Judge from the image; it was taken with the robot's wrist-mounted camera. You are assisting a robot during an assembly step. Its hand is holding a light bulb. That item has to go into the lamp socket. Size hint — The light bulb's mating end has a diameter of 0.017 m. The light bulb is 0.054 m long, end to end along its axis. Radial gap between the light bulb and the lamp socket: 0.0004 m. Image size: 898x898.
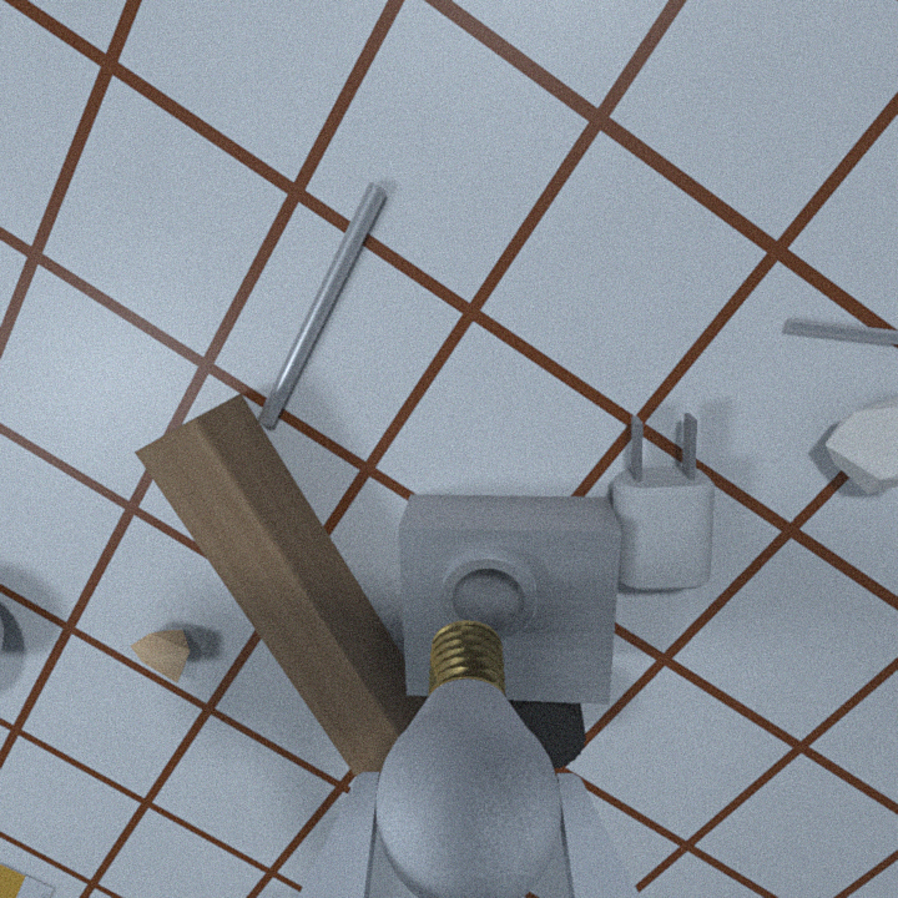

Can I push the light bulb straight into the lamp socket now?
Not yet. Swing the light bulb's tail end 5 deg left and 11 deg to the near side, pivoting on its leading end. Shift the light bulb 4.4 mm right and 5.9 mm to the near side. Then slide it straight in.
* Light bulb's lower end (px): [466, 644]
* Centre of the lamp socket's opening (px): [488, 600]
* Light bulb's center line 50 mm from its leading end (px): [468, 877]
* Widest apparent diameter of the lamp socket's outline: 73 px
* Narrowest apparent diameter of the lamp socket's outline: 63 px
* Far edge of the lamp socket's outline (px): [485, 631]
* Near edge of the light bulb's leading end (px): [468, 620]
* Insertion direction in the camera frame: [0.10, -0.32, 0.94]
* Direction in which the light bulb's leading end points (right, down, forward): [0.02, -0.50, 0.87]
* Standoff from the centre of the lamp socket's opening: 10.2 mm
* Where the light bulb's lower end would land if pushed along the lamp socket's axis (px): [469, 619]
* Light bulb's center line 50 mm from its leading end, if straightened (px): [446, 836]
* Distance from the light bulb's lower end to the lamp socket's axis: 7.4 mm
